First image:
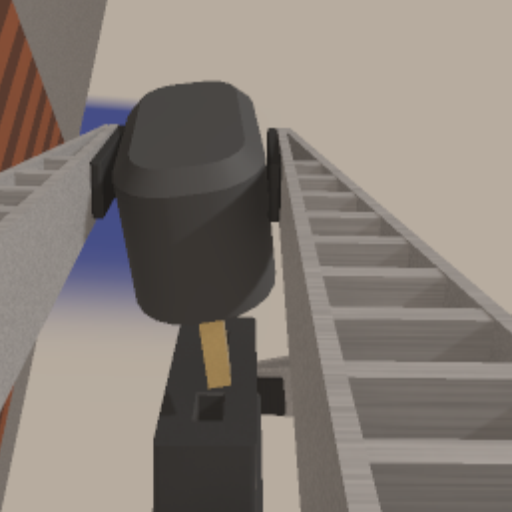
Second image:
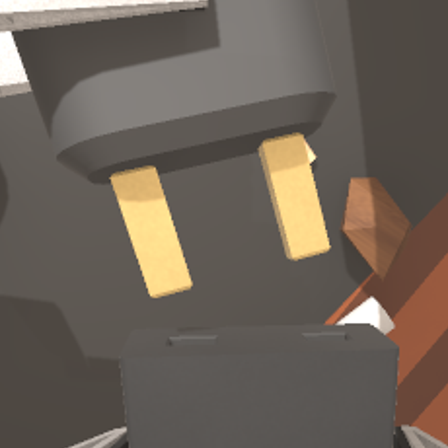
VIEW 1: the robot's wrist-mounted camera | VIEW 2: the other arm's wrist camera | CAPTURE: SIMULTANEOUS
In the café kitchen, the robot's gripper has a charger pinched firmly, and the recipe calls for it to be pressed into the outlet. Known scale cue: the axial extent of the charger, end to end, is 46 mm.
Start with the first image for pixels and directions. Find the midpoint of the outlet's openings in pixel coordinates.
[213, 370]
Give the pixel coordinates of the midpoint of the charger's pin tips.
[217, 329]
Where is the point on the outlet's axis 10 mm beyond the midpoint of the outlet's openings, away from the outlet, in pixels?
[213, 324]
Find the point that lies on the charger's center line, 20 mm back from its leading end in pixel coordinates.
[205, 245]
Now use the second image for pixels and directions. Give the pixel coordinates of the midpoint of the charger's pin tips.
[242, 274]
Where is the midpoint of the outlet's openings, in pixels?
[261, 338]
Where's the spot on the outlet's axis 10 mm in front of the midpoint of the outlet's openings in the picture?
[260, 276]
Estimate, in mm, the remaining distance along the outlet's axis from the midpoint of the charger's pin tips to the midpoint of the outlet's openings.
11 mm
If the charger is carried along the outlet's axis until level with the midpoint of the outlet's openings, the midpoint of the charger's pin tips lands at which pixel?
[244, 340]
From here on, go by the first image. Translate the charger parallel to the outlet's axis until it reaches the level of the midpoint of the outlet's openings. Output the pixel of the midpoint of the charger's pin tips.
[216, 378]
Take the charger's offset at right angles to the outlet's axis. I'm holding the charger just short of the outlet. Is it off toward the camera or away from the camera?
It's off toward the camera.
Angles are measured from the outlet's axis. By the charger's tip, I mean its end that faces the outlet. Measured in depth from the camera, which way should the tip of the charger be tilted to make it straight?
Toward the camera
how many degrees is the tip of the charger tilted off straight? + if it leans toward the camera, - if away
-14°
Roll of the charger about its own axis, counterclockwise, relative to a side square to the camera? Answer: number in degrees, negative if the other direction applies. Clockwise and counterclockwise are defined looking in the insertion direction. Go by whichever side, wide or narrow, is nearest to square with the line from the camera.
-4
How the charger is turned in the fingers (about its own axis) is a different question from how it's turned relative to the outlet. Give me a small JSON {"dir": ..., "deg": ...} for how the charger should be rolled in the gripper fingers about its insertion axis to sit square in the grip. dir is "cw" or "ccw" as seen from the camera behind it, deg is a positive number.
{"dir": "cw", "deg": 6}
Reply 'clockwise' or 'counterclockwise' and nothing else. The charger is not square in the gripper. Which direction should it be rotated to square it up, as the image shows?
clockwise
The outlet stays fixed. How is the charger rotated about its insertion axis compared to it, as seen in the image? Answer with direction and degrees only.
counterclockwise 5 degrees
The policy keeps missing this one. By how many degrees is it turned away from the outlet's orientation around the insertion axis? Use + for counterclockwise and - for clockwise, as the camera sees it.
5°
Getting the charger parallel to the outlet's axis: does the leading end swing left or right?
left
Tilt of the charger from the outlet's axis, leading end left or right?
right
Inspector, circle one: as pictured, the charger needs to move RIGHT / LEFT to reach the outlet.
Left
